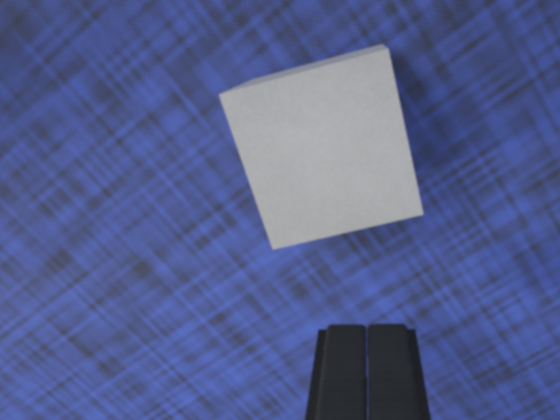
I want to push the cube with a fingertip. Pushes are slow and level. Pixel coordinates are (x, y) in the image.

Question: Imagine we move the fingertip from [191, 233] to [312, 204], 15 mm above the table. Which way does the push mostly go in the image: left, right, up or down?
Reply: right

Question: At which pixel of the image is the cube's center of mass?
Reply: [330, 140]

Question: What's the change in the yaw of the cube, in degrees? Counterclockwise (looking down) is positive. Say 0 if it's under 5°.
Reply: 35
